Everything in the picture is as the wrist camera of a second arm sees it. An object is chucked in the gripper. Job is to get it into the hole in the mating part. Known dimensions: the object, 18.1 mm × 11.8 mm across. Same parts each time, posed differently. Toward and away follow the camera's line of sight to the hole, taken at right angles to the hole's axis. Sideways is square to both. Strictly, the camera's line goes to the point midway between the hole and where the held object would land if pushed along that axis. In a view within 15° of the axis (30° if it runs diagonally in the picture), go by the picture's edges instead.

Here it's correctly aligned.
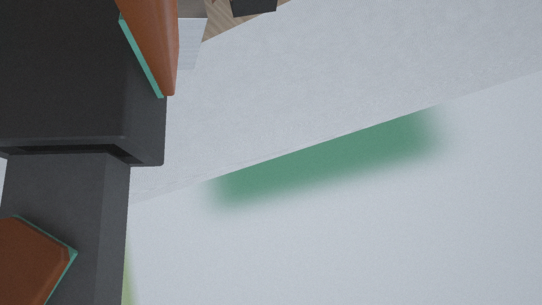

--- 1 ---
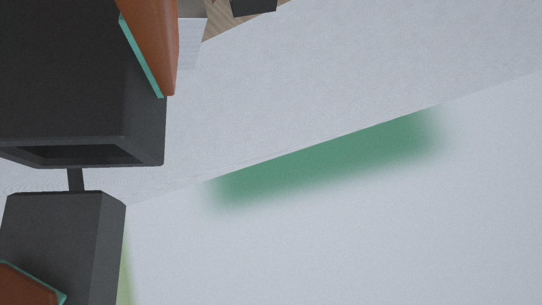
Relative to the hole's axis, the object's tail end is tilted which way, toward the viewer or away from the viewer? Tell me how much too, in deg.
toward, 5°
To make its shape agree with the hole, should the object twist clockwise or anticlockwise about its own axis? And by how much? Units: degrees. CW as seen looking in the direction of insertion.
0°

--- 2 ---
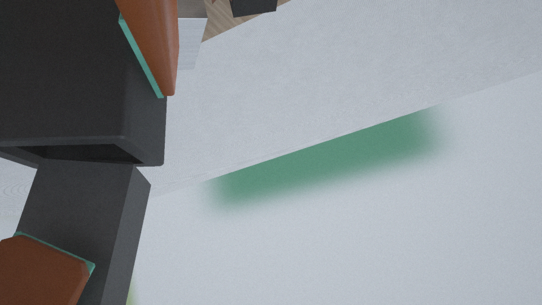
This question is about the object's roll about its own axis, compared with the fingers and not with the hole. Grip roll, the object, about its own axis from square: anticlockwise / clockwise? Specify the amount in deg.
anticlockwise, 10°
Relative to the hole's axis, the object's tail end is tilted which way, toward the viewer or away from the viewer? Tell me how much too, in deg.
toward, 6°
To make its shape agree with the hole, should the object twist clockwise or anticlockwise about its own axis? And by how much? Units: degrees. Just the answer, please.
anticlockwise, 1°

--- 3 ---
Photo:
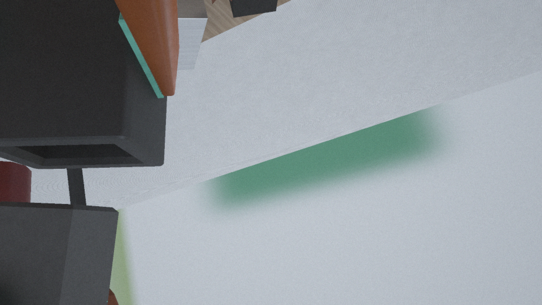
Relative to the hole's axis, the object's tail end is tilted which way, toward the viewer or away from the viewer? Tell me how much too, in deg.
away, 5°
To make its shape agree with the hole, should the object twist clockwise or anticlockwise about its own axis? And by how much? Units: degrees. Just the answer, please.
clockwise, 15°

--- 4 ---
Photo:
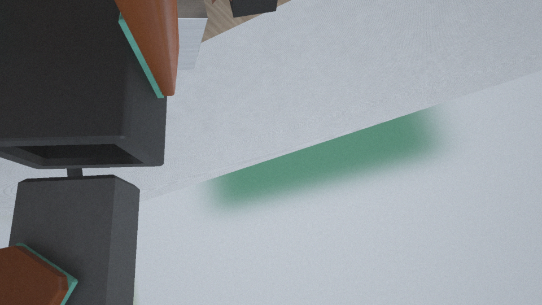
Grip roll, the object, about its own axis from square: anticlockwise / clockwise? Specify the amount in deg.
clockwise, 6°
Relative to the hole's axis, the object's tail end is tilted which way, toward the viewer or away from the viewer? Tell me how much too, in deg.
toward, 2°
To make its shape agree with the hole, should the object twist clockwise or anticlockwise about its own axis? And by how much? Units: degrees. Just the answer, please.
clockwise, 2°

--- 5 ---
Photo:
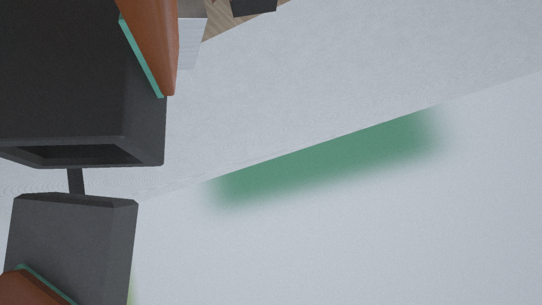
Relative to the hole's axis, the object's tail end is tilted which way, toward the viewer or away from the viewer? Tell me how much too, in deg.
away, 12°
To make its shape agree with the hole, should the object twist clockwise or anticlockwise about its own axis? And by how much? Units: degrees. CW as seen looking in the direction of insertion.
0°
